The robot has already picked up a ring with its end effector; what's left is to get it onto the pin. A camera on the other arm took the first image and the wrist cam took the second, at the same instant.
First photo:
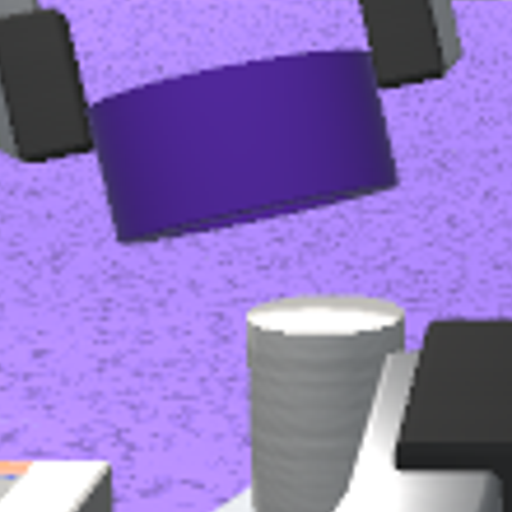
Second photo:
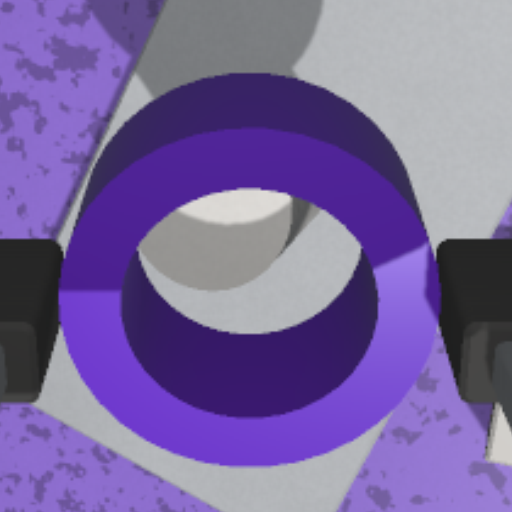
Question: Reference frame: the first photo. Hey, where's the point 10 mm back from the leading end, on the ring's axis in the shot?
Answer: [241, 130]
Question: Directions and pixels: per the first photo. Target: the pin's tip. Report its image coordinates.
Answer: [325, 313]
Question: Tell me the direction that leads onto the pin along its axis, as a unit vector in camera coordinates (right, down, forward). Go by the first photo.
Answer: [-0.02, 0.97, 0.26]
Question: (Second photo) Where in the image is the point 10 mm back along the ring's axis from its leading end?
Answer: [249, 279]
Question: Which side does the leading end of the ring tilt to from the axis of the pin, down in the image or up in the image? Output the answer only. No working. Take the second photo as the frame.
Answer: up
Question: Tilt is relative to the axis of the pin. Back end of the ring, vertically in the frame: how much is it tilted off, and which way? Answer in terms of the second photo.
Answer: 13°, down
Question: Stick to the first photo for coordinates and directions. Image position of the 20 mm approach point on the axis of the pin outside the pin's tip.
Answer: [322, 146]
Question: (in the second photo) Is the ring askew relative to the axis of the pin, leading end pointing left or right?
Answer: left
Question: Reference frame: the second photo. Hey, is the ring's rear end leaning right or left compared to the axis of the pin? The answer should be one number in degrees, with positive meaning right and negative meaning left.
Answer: +12
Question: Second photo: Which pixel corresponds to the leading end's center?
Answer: [249, 234]
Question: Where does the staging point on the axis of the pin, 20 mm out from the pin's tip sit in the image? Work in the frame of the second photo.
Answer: [156, 244]
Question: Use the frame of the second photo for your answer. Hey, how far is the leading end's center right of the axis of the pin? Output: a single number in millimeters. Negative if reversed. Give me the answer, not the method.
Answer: +7
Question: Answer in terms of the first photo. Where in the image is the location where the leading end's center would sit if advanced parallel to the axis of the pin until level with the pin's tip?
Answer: [264, 314]
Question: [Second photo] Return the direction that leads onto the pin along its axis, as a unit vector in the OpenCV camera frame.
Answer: [0.21, -0.19, 0.96]
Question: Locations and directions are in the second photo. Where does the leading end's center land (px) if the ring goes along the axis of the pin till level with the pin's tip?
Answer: [272, 213]
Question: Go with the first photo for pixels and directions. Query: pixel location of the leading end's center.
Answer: [261, 215]
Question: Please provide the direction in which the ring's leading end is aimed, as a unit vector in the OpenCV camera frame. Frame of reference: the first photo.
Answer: [0.22, 0.97, 0.06]
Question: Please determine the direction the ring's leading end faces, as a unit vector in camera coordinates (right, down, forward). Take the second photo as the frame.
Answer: [0.00, -0.42, 0.91]
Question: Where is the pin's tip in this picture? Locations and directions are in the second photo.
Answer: [208, 208]
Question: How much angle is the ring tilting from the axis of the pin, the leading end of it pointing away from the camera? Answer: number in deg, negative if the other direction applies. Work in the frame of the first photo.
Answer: -14
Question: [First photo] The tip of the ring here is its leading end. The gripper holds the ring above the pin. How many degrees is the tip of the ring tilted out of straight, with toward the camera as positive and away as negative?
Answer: +14°
